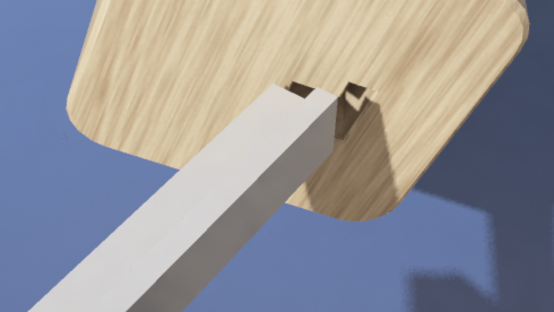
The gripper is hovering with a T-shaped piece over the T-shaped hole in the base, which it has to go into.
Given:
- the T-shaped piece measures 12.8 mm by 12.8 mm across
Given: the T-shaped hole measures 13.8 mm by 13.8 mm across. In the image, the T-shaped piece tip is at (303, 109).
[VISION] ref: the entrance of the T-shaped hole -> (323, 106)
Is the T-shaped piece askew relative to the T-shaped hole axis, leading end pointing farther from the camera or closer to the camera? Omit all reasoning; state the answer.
farther

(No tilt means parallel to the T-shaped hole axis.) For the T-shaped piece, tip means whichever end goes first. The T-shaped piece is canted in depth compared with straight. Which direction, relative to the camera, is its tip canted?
Away from the camera

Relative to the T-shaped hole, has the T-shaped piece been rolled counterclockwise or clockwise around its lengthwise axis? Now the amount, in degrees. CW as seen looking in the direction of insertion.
counterclockwise, 20.9°

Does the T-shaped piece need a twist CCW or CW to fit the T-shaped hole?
It needs a 20.9° twist CW.

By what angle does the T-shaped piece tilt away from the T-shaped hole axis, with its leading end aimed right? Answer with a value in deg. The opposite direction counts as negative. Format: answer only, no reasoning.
31.6

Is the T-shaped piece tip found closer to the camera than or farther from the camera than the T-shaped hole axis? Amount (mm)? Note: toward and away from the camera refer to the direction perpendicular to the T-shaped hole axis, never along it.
closer, 5 mm

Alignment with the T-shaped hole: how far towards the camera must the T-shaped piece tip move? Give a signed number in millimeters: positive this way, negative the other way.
-5
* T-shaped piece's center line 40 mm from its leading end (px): (149, 261)
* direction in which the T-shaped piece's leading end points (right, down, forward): [0.59, -0.55, 0.59]
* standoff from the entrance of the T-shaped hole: 6 mm
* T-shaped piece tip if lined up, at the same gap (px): (322, 129)
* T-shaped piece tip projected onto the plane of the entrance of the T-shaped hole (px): (305, 85)
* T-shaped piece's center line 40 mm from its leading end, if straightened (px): (291, 308)
